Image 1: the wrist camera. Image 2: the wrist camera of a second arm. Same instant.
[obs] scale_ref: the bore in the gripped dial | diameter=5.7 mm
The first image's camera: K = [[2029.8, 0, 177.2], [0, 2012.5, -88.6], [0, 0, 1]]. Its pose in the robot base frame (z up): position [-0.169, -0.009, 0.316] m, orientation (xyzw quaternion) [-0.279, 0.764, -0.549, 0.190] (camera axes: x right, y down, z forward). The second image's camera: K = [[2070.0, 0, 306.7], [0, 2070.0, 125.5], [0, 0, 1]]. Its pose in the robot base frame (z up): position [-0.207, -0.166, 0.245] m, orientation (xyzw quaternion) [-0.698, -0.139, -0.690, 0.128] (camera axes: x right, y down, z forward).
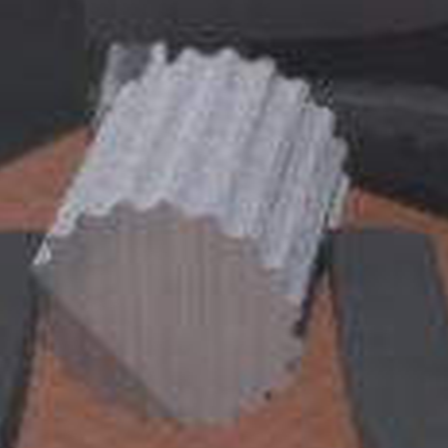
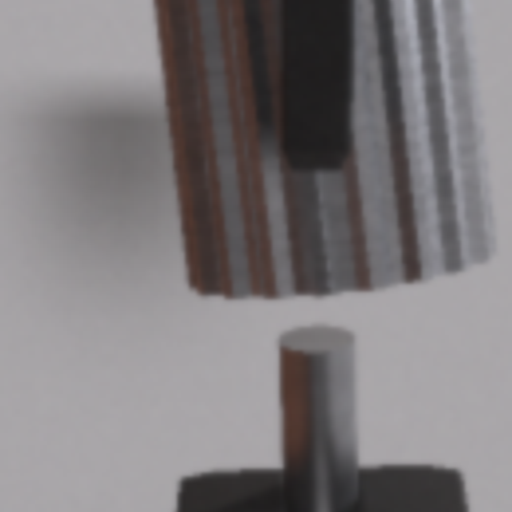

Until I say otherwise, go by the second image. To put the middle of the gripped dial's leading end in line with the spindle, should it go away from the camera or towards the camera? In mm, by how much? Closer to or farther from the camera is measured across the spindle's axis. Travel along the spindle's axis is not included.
away, 8.7 mm

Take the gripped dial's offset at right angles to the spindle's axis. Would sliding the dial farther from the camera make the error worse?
No

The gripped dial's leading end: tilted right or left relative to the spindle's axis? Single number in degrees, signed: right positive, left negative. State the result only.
5

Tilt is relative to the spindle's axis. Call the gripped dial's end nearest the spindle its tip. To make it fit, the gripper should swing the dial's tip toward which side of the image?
Left

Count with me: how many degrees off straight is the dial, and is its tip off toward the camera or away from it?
9 degrees, toward the camera.

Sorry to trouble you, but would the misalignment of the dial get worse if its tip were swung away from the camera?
No
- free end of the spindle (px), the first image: (125, 130)
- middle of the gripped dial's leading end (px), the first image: (224, 157)
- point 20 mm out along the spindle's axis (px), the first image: (101, 251)
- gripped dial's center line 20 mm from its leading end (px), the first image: (167, 307)
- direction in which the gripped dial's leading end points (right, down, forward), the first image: [0.22, -0.43, 0.87]
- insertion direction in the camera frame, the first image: [0.06, -0.36, 0.93]
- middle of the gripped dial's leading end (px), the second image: (342, 268)
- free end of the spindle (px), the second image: (316, 338)
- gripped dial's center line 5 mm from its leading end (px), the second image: (333, 192)
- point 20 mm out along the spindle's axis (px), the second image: (308, 57)
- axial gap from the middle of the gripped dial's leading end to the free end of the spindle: 7.9 mm
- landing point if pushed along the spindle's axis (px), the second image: (345, 383)
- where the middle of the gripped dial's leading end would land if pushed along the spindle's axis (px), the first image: (228, 113)
